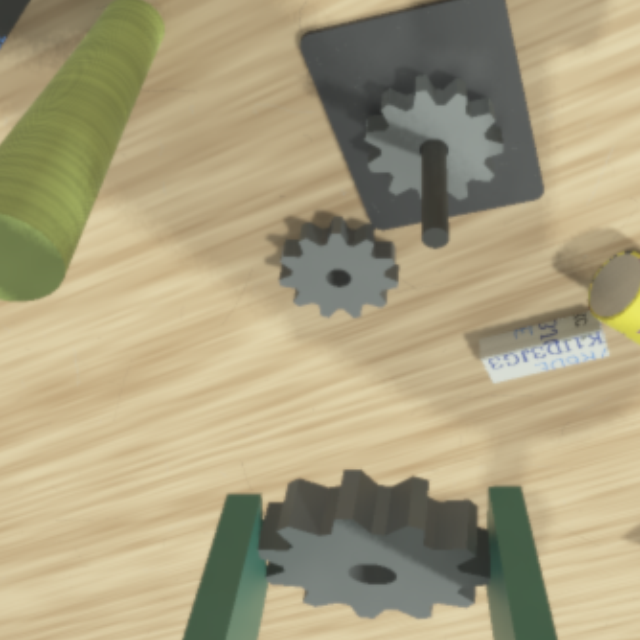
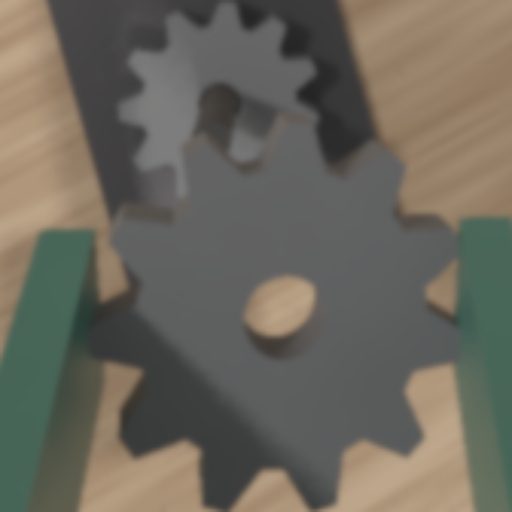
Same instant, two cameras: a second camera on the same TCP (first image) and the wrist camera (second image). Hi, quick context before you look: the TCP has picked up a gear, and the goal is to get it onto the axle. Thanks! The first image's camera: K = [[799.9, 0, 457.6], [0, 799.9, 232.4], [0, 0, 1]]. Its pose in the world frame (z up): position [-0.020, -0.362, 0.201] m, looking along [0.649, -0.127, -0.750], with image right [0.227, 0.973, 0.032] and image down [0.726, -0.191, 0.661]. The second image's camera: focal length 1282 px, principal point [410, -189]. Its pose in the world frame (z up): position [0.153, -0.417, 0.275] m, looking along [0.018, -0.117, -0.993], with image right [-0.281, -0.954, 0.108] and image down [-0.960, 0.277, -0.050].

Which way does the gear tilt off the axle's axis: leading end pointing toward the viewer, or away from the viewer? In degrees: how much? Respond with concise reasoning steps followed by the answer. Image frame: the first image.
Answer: If it were straight, the gear would be seen about 62° from end-on
It's seen about 65° from end-on
Its back end leans 65 - 62 = 3° away from the viewer, so its leading end points toward the viewer
Final answer: toward, 3°
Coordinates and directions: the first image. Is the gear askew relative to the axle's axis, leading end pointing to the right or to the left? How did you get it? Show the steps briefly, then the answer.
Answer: Leading end at [379, 527]
10 mm back along its center line: [371, 583]
If it were straight, that would be at [376, 582]
The difference has a component of 5.6 px to the left
At about 5.92 px/mm, that's 5.6 / 5.92 = 0.9 mm
Its back end leans asin(0.9 / 10) = 5° that way, so its leading end points to the right
Final answer: right
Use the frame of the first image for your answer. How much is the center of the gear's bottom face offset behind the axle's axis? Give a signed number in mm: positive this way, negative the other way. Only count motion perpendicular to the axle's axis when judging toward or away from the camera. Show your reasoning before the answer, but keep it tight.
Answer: Leading end at [379, 527], axle at [435, 238]
Gap along the axis ≈ 79.0 mm
Pushed straight on, it lands at [392, 234]
Its miss has a component of 3.6 px toward the viewer
Scale that way ≈ 2.95 px/mm
Offset = 3.6 / 2.95 = 1.2 mm
Final answer: -1.2
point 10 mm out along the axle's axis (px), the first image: [435, 265]
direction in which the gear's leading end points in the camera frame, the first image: [0.06, -0.69, 0.72]
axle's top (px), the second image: [210, 142]
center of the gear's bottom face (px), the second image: [276, 296]
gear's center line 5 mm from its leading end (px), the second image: [281, 308]
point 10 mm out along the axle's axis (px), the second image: [207, 155]
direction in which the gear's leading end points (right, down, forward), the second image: [-0.20, 0.10, 0.97]
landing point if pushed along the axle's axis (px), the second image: [274, 147]
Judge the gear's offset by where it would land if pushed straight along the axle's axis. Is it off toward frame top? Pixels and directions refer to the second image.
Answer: No
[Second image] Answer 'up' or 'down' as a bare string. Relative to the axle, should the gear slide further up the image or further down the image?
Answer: up
